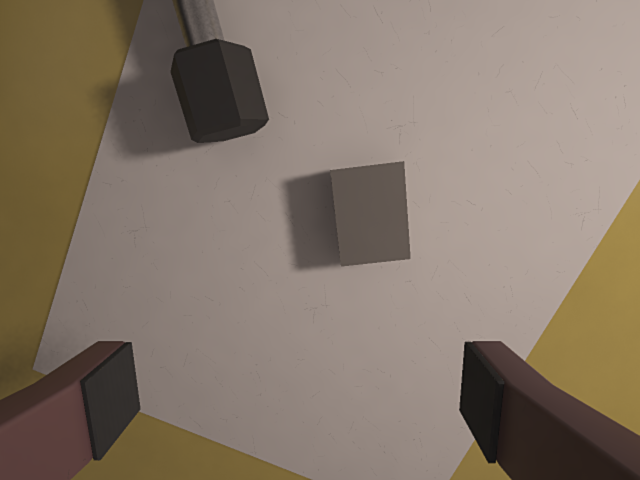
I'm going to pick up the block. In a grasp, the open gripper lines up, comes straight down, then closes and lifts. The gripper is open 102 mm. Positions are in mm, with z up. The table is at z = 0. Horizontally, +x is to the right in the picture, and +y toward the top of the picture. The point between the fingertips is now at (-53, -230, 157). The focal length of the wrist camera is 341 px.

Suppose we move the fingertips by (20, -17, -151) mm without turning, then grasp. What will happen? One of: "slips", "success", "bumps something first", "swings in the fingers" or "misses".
misses
